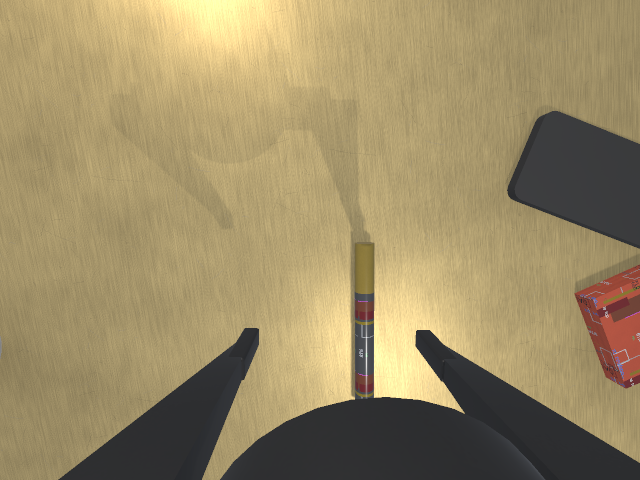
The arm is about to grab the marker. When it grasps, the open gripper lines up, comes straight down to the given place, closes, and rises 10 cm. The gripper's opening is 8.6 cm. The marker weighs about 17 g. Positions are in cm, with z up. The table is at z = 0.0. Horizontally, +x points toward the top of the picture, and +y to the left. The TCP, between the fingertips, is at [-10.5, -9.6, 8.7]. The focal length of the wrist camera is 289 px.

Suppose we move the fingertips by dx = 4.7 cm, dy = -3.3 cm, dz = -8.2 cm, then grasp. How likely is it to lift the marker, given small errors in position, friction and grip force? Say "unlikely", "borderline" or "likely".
borderline
